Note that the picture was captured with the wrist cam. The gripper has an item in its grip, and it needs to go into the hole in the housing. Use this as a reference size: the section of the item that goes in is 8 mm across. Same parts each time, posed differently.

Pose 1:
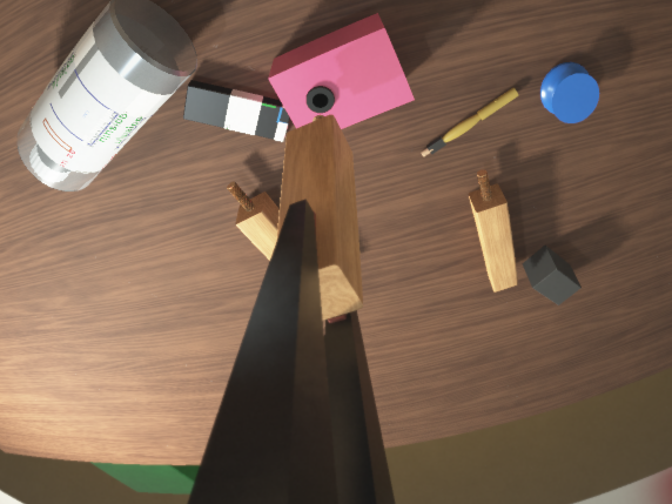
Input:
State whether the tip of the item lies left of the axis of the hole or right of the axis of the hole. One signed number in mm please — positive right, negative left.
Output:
0.0
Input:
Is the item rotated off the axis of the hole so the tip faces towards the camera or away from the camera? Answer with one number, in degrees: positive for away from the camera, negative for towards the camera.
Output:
0
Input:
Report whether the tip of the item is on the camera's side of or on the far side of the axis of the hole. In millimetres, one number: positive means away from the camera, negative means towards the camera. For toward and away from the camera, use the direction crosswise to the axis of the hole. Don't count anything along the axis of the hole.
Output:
0.0

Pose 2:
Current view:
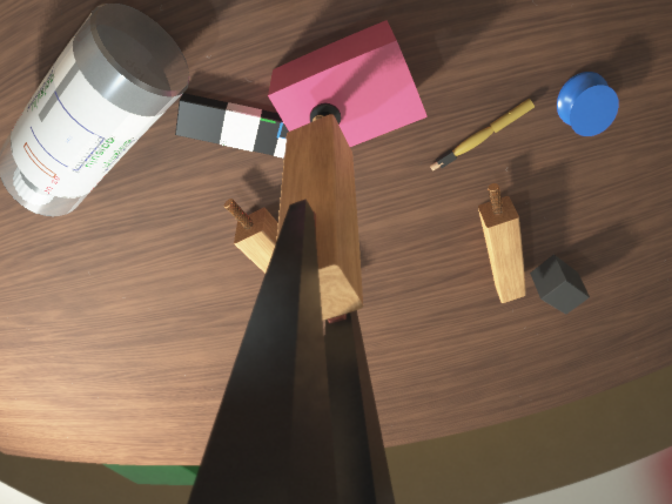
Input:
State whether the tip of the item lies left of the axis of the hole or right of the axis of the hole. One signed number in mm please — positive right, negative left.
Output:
-2.7
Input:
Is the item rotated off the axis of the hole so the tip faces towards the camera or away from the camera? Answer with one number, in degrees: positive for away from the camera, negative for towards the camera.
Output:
2
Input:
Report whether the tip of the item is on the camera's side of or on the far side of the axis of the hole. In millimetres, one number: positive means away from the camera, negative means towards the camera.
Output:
0.9

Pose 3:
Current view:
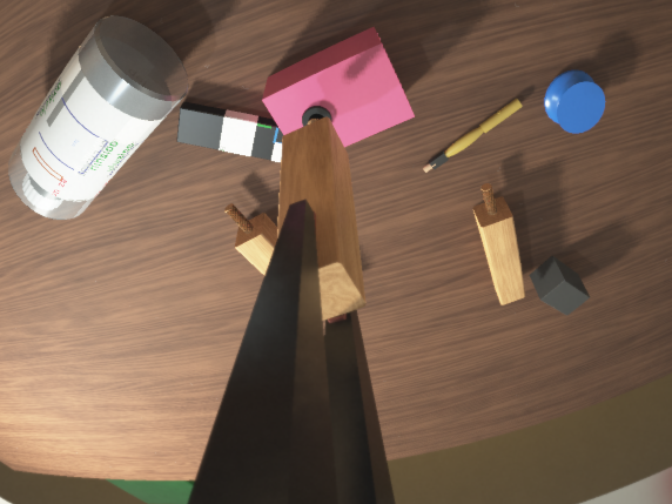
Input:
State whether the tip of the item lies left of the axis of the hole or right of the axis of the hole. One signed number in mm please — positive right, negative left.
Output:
-1.1
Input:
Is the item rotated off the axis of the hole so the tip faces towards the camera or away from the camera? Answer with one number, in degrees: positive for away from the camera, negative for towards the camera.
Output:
1
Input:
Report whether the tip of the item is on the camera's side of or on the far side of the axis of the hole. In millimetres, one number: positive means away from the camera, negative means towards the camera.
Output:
-3.4

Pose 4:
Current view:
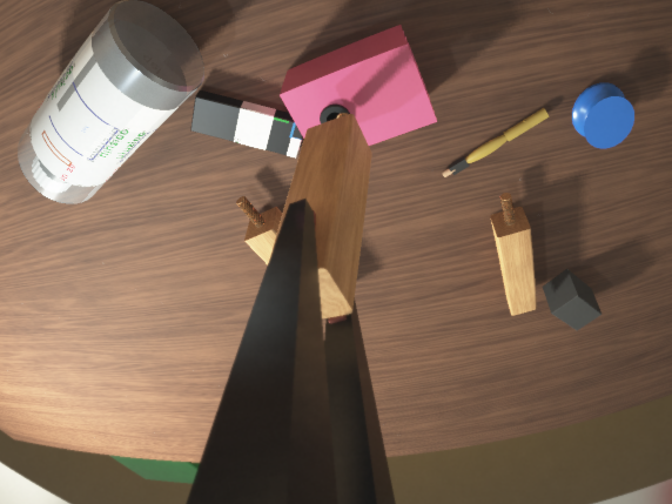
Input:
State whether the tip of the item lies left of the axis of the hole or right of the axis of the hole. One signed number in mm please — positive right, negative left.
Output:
4.7
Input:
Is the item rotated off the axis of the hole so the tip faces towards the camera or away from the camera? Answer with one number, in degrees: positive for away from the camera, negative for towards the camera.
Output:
0
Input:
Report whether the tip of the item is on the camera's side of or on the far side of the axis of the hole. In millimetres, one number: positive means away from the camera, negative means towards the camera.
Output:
-2.4

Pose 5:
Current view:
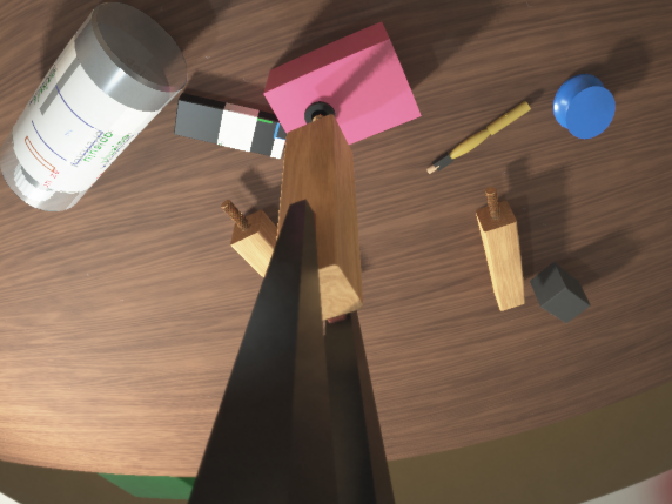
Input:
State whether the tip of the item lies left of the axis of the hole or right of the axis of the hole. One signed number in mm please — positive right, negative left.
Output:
0.2
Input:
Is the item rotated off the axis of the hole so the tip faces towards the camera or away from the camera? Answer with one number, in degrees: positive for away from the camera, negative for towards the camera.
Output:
0
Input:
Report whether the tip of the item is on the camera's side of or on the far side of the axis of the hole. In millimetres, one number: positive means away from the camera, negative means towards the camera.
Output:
0.5

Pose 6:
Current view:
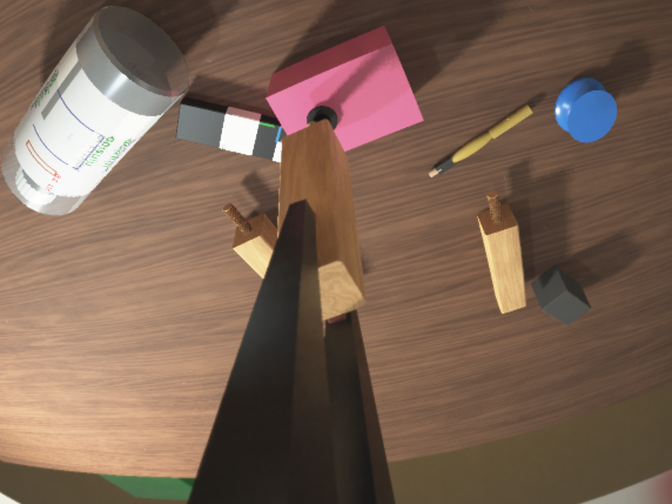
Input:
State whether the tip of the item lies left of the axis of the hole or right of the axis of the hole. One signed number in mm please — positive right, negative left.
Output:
-4.4
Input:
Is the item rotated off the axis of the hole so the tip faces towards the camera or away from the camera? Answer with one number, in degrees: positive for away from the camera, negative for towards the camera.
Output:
2
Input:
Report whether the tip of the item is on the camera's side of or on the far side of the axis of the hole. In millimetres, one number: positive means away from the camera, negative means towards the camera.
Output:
2.3

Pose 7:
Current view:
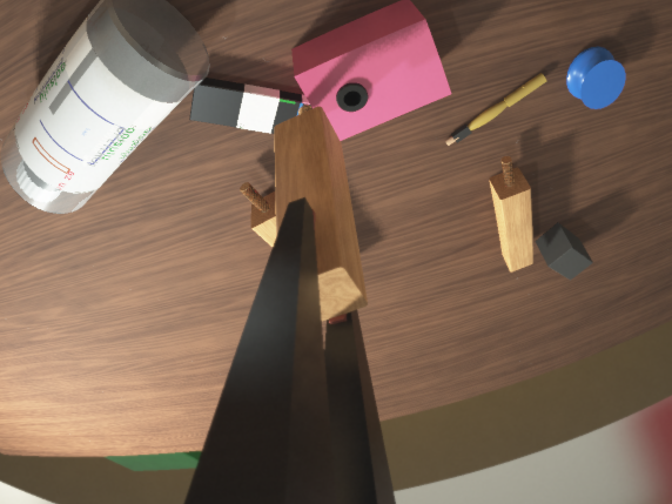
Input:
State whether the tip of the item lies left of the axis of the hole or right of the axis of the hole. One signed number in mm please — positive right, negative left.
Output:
-24.7
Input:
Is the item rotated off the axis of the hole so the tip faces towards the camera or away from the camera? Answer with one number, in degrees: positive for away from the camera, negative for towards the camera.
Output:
3
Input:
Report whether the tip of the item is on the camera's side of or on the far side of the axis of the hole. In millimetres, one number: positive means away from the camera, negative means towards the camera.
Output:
1.4
